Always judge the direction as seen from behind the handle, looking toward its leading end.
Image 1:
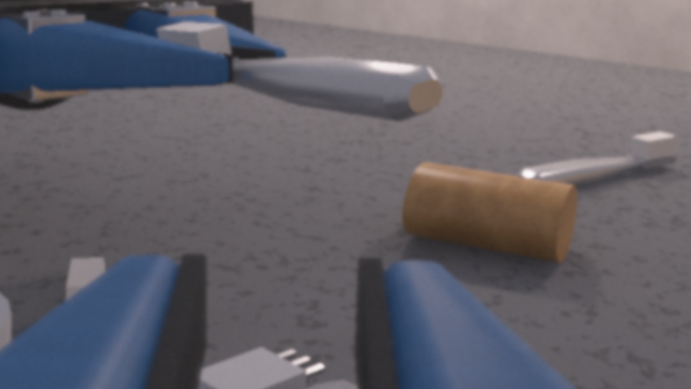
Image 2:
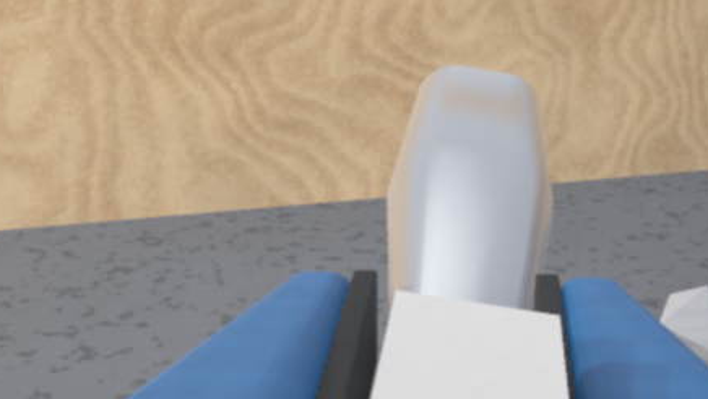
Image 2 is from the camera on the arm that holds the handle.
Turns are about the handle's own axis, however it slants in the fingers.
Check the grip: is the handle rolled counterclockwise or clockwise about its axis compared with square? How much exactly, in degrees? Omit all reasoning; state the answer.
8 deg clockwise
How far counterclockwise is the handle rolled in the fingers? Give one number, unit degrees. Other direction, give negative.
-8
